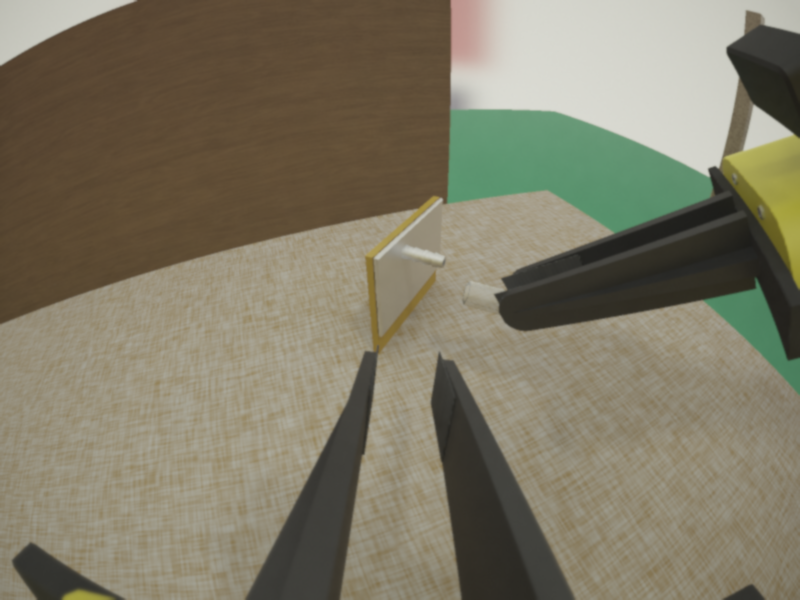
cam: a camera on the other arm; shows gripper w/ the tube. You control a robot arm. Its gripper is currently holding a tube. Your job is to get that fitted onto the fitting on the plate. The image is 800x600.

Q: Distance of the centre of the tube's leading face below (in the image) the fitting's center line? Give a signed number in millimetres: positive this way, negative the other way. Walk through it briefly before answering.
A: Leading end at (466, 292), fitting at (444, 262)
Gap along the axis ≈ 20.6 mm
Pushed straight on, it lands at (432, 282)
Its miss has a component of 22.6 px down in the image
Scale that way ≈ 1.74 px/mm
Offset = 22.6 / 1.74 = 13.0 mm
Answer: 13.0

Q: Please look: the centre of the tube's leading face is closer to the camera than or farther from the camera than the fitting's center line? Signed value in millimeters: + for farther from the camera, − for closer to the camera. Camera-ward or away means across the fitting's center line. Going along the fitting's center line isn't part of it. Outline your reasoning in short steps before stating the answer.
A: Leading end at (466, 292), fitting at (444, 262)
Gap along the axis ≈ 20.6 mm
Pushed straight on, it lands at (432, 282)
Its miss has a component of 6.1 px closer to the camera
Scale that way ≈ 0.53 px/mm
Offset = 6.1 / 0.53 = 11.5 mm
Answer: -11.5

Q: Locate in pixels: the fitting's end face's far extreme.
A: (445, 263)

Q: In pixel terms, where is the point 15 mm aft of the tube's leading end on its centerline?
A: (492, 300)

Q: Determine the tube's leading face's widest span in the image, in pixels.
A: 25 px

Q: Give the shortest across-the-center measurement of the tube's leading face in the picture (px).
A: 5 px

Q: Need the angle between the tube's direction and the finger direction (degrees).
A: 35°

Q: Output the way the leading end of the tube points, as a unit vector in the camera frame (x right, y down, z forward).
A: [-0.88, -0.26, 0.41]

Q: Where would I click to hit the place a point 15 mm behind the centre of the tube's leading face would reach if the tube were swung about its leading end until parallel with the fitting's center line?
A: (492, 300)
